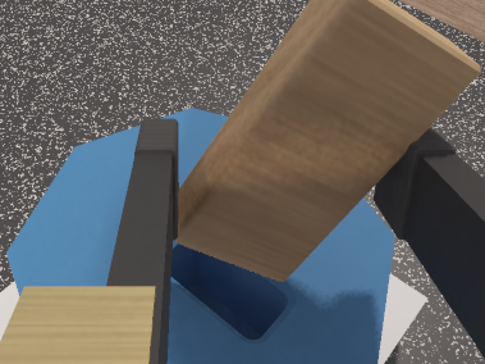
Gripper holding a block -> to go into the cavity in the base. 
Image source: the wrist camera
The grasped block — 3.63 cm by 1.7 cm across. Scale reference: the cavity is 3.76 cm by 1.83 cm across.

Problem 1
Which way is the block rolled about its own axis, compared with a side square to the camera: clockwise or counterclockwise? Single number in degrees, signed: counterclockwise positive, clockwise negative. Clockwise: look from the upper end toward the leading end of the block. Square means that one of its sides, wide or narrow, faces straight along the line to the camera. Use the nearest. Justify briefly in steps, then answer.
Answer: Across its leading end, its midline runs from [171, 222] to [276, 263]
Square to the camera, that would run from [177, 203] to [276, 284]
So it's rolled about 32° counterclockwise
Answer: 32
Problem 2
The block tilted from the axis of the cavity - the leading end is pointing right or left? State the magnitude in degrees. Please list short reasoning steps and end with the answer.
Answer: Leading end at [226, 243]
50 mm back along its center line: [343, 99]
If it were straight, that would be at [239, 111]
The difference has a component of 108.7 px right
At about 4.71 px/mm, that's 108.7 / 4.71 = 23.1 mm
Its upper end leans asin(23.1 / 50) = 28° that way, so its leading end points left
Answer: Left, 28°
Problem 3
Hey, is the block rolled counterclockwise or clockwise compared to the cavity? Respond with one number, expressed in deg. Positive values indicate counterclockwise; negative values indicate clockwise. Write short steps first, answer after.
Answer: Across its leading end, its midline runs from [171, 222] to [276, 263]
Matched to the cavity, that would run from [183, 200] to [272, 289]
So it's rolled about 42° counterclockwise
Answer: 42
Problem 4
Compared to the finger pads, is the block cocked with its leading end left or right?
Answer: Left
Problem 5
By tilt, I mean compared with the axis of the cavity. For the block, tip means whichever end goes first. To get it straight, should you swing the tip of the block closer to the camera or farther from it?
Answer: farther
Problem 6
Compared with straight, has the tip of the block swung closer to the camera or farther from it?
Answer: closer
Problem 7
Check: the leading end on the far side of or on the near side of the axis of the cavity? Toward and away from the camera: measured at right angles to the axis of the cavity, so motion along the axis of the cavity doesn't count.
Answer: Far side
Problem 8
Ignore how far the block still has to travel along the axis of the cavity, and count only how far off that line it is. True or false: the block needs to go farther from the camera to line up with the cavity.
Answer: False
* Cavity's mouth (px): [223, 278]
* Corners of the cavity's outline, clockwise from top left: [155, 261], [196, 223], [294, 296], [255, 342]
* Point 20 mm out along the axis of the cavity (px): [227, 242]
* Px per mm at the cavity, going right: 3.4
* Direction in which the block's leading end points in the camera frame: [-0.50, 0.72, 0.48]
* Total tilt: 34°
